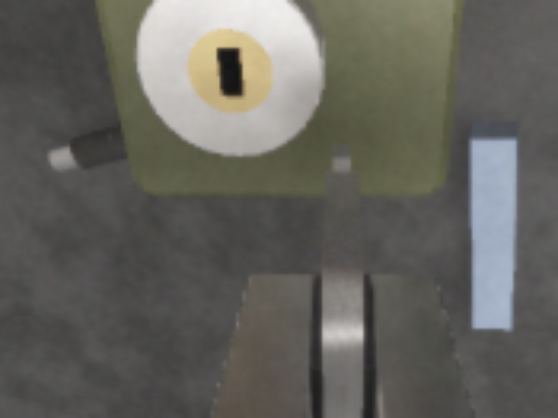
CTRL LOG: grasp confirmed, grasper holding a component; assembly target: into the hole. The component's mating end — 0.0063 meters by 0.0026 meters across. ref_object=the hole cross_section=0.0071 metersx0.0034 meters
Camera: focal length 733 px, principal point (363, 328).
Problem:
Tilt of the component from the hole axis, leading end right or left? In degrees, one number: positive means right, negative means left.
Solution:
0
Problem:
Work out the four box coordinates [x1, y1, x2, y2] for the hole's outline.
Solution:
[216, 47, 244, 96]
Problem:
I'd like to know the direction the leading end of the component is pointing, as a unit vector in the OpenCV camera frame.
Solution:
[-0.02, -0.64, 0.77]
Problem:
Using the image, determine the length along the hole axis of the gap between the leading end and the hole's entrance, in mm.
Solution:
2.2 mm
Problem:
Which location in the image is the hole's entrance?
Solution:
(230, 72)
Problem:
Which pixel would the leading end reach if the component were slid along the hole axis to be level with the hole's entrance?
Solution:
(341, 142)
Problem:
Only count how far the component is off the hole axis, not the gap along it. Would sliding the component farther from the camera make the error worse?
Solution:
Yes
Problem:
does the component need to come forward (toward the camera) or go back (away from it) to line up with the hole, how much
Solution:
forward, 7.9 mm
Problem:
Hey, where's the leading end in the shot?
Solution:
(342, 149)
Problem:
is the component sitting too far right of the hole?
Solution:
yes
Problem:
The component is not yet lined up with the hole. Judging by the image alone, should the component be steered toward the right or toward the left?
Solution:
Toward the left
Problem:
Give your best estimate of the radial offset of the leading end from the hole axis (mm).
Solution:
19.3 mm
